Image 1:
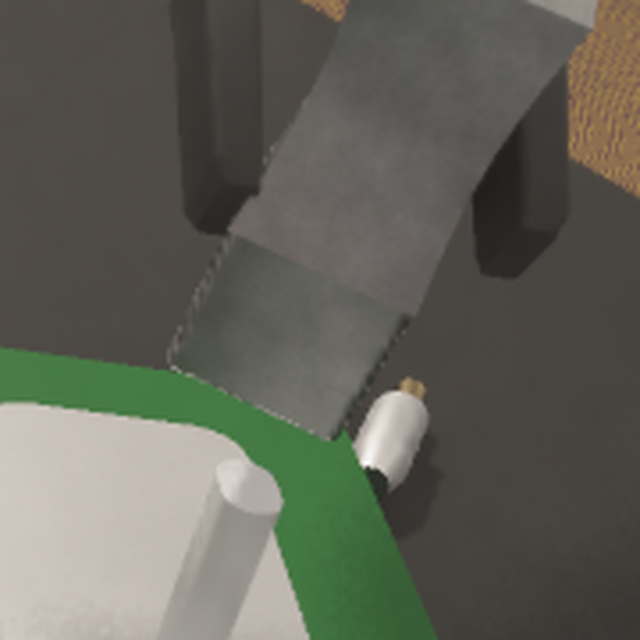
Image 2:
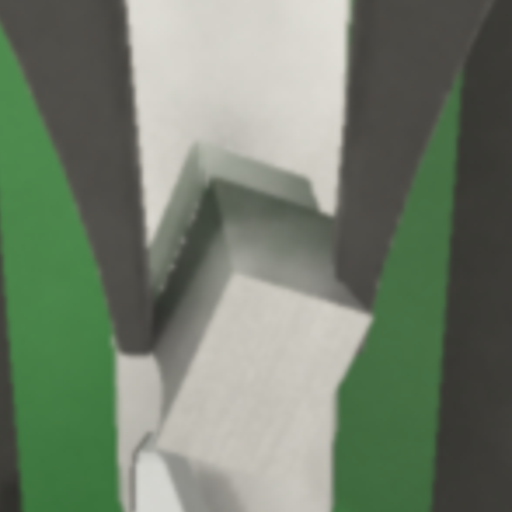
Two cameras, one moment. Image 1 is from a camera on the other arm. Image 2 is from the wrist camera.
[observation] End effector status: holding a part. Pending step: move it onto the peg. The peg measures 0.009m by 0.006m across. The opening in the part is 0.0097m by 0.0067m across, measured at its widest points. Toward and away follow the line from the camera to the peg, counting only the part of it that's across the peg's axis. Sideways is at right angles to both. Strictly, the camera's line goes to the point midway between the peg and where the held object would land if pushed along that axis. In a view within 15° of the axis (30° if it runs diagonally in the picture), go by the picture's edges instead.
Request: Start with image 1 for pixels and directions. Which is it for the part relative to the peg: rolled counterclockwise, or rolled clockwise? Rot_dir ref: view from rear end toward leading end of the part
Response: clockwise

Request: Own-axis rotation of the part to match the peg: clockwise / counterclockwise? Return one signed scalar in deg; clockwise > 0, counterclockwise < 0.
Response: -22.2

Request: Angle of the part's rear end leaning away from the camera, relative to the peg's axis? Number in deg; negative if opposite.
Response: -2.6

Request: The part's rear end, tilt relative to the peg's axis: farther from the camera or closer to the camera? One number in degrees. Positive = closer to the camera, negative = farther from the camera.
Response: 2.6

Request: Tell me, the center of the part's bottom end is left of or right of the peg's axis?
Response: left

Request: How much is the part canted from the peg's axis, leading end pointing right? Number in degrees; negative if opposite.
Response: -7.7

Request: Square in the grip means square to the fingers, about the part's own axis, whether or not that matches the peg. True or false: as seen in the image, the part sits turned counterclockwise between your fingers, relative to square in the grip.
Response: False

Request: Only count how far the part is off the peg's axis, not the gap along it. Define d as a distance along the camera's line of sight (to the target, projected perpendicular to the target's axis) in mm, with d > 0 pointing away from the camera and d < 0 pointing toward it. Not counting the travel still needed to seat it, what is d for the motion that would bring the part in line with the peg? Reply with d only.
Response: -6

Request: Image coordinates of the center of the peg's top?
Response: (249, 486)

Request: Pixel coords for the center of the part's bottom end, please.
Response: (269, 354)

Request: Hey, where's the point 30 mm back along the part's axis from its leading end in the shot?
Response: (430, 58)

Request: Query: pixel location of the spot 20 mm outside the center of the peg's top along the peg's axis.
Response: (319, 301)

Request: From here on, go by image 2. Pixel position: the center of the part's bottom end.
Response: (225, 224)

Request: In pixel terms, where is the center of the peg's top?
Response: (227, 239)

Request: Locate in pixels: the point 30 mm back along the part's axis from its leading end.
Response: (251, 339)

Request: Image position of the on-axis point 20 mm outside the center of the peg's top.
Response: (226, 297)

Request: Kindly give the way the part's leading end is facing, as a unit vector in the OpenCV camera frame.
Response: [-0.11, -0.56, 0.82]

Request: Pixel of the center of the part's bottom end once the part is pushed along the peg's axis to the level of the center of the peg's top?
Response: (226, 195)

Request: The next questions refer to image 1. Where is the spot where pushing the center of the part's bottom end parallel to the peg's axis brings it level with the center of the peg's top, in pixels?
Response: (235, 448)

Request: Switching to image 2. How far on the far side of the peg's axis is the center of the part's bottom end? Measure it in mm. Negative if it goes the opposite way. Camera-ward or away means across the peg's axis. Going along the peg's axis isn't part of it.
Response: -7

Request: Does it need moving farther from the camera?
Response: Yes.
